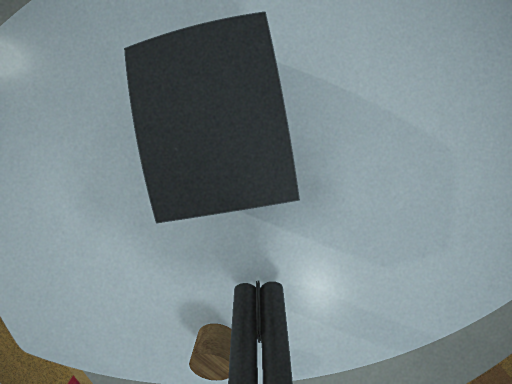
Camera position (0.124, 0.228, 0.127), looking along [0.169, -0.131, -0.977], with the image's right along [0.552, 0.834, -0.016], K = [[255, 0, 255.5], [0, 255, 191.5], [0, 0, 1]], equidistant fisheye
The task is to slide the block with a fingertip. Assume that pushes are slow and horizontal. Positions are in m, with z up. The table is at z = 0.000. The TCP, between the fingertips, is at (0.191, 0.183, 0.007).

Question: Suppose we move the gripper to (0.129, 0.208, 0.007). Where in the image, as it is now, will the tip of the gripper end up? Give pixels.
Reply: (231, 170)

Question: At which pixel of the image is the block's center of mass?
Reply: (218, 120)

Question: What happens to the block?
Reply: It slides along with almost no turn.
